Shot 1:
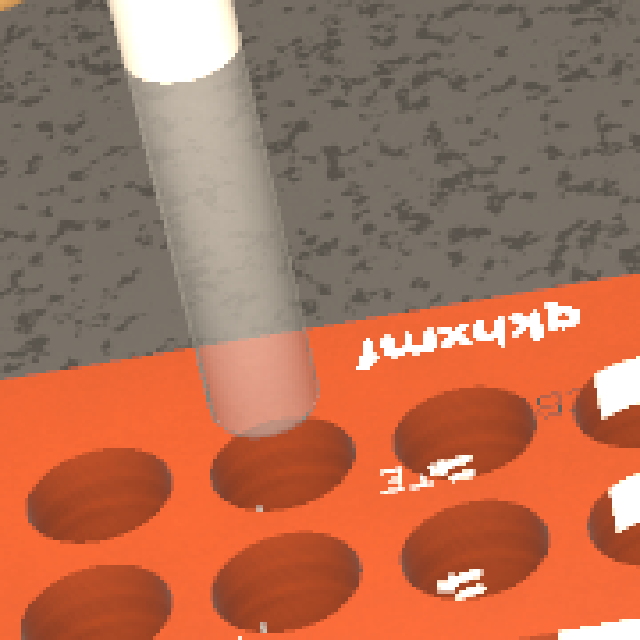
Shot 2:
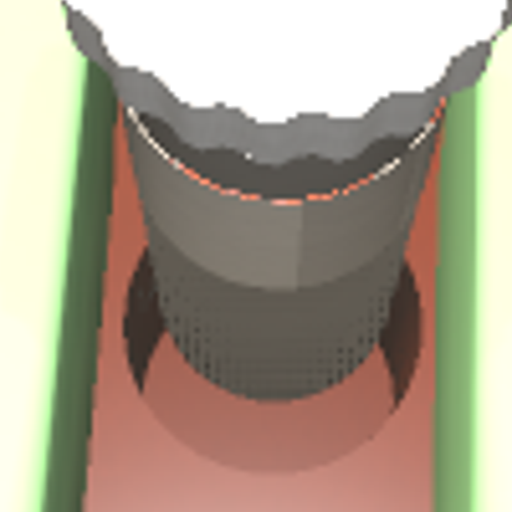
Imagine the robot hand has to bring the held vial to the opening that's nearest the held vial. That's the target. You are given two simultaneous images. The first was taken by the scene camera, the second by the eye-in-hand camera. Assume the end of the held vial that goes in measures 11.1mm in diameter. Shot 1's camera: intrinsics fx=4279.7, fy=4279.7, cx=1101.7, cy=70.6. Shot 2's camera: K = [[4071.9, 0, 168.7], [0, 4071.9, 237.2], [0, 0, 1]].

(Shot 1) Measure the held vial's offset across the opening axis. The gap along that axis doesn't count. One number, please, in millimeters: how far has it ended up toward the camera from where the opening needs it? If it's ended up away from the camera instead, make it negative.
+0.7 mm

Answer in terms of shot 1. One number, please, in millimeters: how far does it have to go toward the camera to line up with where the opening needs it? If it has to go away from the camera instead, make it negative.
-0.7 mm

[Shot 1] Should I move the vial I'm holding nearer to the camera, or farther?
I should move it farther.
